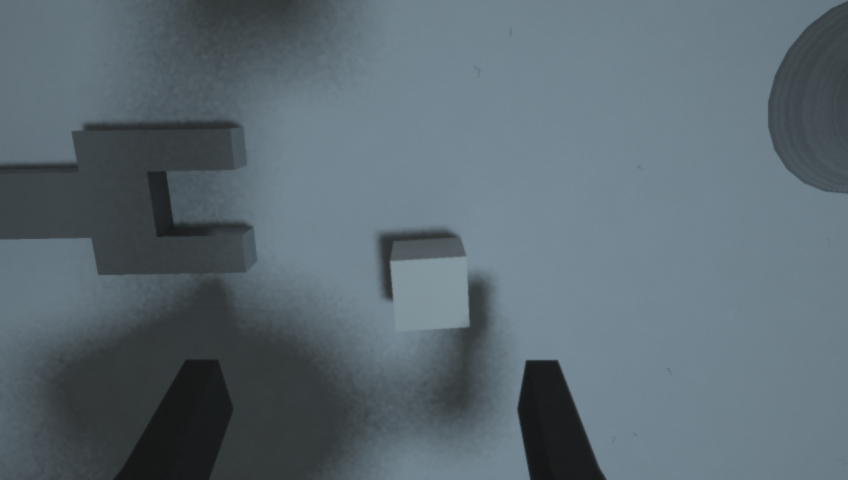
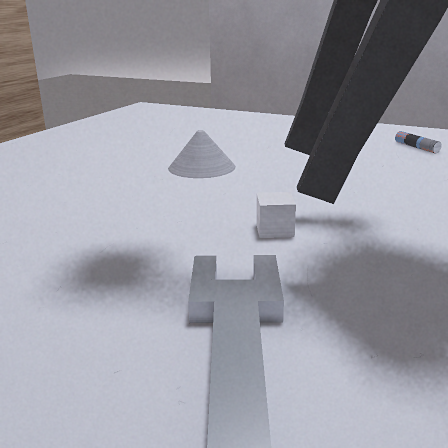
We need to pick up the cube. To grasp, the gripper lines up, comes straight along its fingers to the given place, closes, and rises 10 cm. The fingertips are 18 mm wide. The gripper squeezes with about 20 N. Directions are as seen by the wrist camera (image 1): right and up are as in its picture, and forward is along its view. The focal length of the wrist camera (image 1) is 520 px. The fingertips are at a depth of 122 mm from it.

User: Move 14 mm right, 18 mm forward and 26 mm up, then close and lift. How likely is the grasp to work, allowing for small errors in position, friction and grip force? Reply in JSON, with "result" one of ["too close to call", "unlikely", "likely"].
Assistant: {"result": "likely"}

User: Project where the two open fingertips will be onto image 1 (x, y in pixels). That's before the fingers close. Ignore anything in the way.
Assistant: (303, 271) and (559, 271)
